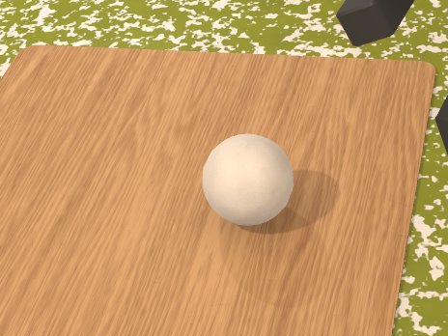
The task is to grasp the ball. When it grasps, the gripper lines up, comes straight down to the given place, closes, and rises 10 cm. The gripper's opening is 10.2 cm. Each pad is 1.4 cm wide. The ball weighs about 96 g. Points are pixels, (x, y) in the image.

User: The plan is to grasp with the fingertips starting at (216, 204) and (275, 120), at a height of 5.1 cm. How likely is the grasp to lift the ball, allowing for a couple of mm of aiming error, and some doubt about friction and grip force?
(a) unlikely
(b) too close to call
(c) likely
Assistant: b
